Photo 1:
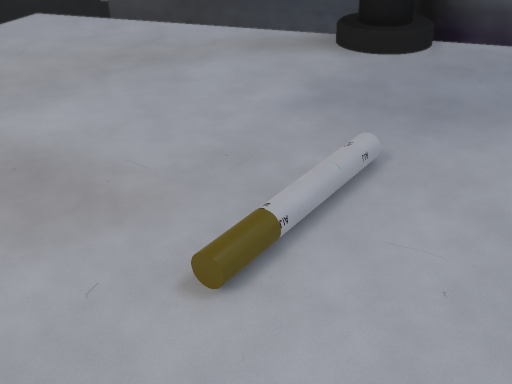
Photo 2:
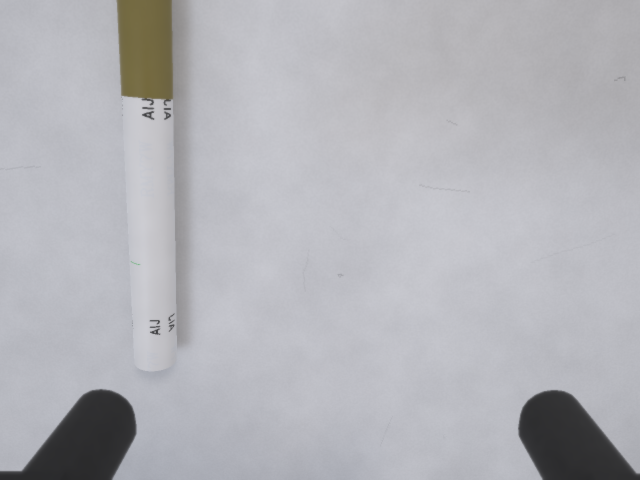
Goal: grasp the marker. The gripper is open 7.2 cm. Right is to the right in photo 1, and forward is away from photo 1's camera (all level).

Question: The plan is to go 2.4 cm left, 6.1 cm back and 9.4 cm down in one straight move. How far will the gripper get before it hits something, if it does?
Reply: About 9.8 cm
